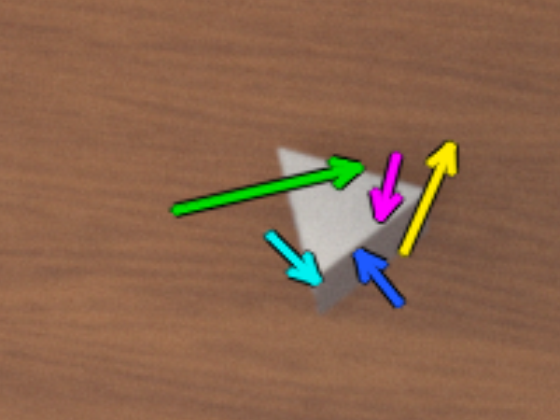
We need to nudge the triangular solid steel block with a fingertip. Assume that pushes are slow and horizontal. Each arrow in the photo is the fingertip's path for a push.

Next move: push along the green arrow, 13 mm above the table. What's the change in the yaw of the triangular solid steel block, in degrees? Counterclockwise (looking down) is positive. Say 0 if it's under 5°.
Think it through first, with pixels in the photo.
The push goes from (176, 210) to (357, 167).
In the photo, it goes mostly right.
The center of mass is at (341, 224).
The push's line passes above the center of mass.
Pushing right, above the center of mass, turns it clockwise.
Answer: -52
